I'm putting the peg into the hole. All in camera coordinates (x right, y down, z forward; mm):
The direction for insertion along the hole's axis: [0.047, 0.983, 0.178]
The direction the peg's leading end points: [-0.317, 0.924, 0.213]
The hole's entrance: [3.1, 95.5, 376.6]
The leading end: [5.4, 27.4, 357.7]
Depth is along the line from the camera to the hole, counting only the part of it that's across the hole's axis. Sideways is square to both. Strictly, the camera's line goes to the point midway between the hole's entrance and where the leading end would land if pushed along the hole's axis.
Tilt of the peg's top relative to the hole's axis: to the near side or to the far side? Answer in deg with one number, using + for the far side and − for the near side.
-3

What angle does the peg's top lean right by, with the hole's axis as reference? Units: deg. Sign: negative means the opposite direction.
+21

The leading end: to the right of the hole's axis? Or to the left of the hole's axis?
right

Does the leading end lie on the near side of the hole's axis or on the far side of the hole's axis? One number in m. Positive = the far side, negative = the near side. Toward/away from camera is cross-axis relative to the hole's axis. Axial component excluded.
-0.0065
